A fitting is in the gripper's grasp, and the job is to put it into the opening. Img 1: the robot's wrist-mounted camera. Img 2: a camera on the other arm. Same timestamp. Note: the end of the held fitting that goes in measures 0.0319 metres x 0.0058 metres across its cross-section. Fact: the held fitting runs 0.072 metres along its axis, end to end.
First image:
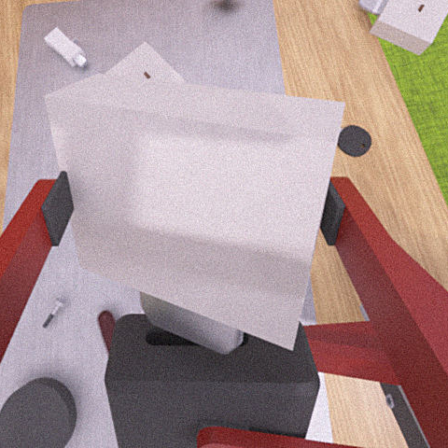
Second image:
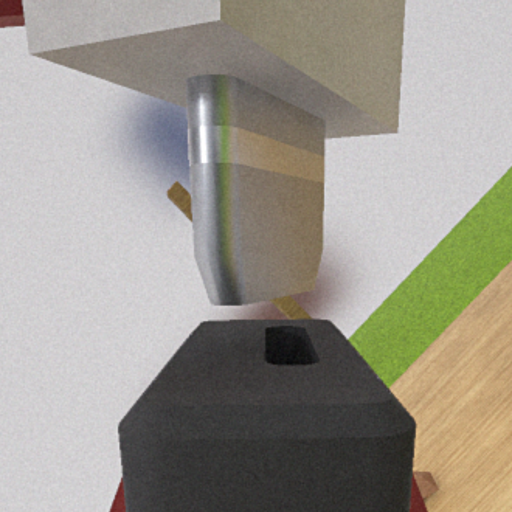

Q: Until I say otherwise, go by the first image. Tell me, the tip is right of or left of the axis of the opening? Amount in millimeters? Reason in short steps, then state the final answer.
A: Tip at (189, 332), opening at (196, 336)
Gap along the axis ≈ 5.9 mm
Pushed straight in, it lands at (189, 344)
Its miss has a component of 7.1 px left
Scale that way ≈ 3.24 px/mm
Offset = 7.1 / 3.24 = 2.2 mm
So: Left, 2.2 mm
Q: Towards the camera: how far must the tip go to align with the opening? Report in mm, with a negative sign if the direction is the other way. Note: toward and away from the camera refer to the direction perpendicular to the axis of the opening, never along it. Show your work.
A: The first image: tip at (189, 332), opening at (196, 336)
The second image: tip at (268, 296), opening at (288, 342)
Let g be the gap along the axis, d the offset away from the first image's camera, and s the offset to the right in the first image
s ≈ -2.2 mm
In the first image it looks 1.2 mm out along the axis: 0.58 g + 0.81 d + 0.01 s = 1.2
In the second image it looks 6.1 mm out along the axis: 0.99 g + 0.01 d - 0.16 s = 6.1
Solving: g = 5.8 mm, d = -2.7 mm
So: -2.7
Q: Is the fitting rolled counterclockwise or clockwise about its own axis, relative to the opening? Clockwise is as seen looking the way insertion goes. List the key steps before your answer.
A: Across its tip, its midline runs from (151, 316) to (230, 349)
Matched to the opening, that would run from (146, 331) to (232, 332)
So it's rolled about 25° clockwise
So: Clockwise
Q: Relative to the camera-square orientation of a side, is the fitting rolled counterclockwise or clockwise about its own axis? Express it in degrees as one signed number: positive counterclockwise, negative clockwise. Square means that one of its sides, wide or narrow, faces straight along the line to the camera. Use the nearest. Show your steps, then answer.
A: Across its tip, its midline runs from (151, 316) to (230, 349)
Square to the camera, that would run from (146, 332) to (232, 332)
So it's rolled about 25° clockwise
So: -25
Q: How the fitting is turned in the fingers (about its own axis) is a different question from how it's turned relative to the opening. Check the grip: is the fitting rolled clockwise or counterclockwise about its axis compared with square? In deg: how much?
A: Clockwise, 25°
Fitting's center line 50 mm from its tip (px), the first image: (187, 191)
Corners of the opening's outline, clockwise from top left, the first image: (146, 327), (246, 328), (249, 346), (144, 345)
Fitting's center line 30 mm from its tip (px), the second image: (265, 33)
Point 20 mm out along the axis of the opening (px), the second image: (288, 179)
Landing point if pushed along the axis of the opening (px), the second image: (268, 339)
